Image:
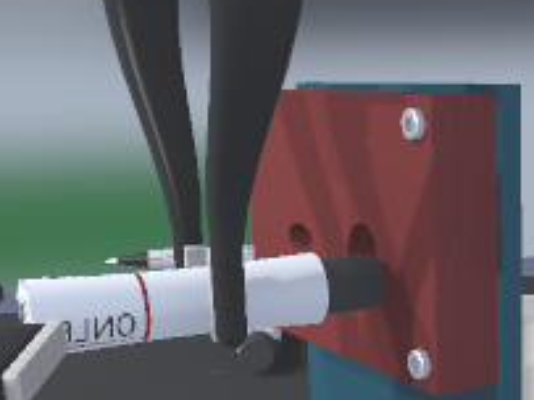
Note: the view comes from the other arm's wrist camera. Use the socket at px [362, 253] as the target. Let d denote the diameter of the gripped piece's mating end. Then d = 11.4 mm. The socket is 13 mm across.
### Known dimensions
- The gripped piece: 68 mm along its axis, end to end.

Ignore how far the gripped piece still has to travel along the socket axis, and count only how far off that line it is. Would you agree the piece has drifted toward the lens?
Yes
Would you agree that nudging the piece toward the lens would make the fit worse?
Yes
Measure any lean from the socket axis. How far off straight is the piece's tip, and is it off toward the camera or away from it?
3°, toward the camera
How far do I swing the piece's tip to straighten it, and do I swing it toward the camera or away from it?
3°, away from the camera
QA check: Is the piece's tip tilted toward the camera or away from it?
The tip is tilted 3° toward the camera.
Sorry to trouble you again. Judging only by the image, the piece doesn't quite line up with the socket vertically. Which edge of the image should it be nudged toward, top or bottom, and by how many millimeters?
Top, 6 mm
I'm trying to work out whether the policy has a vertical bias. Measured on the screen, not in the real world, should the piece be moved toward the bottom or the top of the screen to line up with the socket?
Top
